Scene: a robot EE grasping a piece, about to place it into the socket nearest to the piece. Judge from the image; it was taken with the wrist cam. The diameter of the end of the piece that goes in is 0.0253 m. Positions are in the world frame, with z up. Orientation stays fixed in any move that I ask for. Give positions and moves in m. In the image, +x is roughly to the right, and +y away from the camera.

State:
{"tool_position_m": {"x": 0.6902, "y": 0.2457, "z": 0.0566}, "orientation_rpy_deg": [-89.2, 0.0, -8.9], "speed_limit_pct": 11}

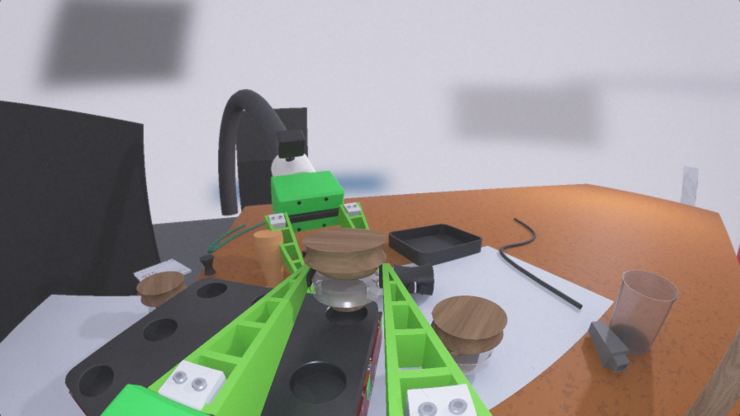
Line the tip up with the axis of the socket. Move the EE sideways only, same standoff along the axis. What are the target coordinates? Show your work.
Now at {"x": 0.6902, "y": 0.2457, "z": 0.0566}
Move by {"x": -0.0010, "y": 0.0029, "z": 0.0000}
x: 0.6902 - 0.0010 = 0.6892
y: 0.2457 + 0.0029 = 0.2486
z: 0.0566 + 0.0000 = 0.0566
Final answer: {"x": 0.6892, "y": 0.2486, "z": 0.0566}
